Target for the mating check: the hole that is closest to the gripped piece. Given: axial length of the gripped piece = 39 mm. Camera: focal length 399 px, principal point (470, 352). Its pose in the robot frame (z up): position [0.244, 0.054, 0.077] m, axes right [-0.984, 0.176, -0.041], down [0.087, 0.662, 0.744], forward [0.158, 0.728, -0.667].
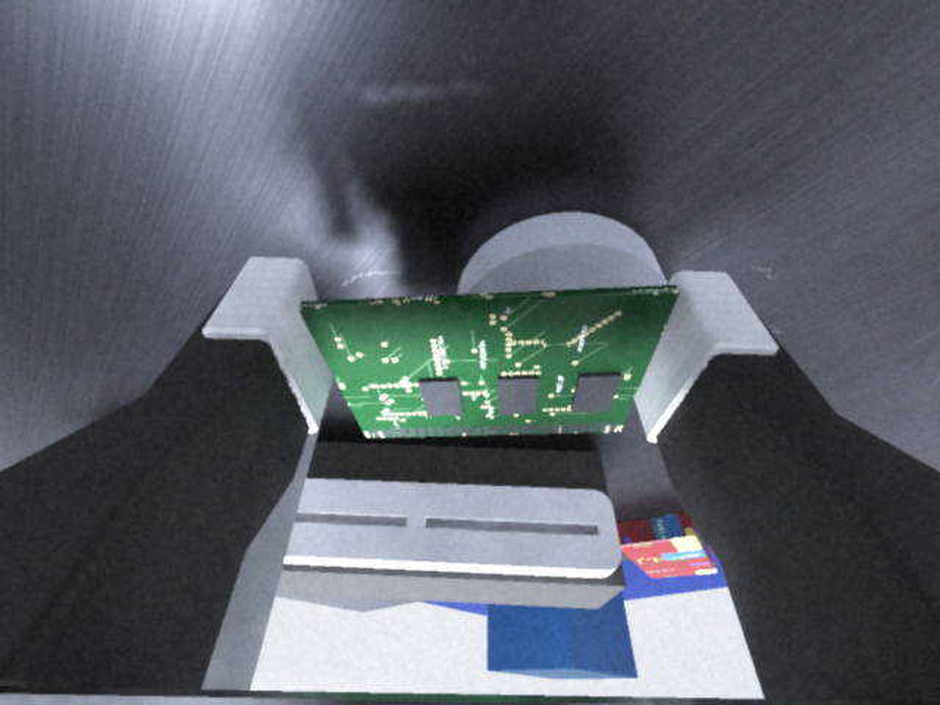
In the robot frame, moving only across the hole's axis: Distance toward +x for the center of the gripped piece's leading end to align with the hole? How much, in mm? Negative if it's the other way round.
-9
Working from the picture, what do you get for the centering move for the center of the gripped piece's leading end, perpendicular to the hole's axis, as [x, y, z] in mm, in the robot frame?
[-8.8, 1.6, 0.1]
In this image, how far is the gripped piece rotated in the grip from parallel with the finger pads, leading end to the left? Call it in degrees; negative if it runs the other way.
-5.6
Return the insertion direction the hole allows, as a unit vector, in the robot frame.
[0.18, 0.98, 0.00]
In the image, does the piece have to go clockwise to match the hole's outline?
Yes.
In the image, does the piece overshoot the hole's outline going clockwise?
No.
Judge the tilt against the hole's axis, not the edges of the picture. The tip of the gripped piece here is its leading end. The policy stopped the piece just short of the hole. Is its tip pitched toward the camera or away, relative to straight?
Its tip is pitched away from the camera.
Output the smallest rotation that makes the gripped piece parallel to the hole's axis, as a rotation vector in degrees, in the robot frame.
[1, 0, -4]
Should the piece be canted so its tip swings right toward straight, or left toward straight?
Left
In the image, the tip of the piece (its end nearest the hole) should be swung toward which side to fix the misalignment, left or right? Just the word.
left
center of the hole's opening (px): (511, 525)
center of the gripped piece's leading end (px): (490, 432)
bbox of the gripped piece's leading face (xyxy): [369, 425, 616, 438]
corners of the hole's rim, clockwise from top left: (426, 517), (597, 524), (599, 534), (424, 526)
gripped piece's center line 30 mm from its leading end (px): (485, 337)
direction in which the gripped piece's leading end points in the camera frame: [0.07, 0.65, 0.75]
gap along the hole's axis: 58 mm
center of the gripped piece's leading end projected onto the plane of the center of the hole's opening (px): (483, 524)
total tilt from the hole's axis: 4.0 degrees
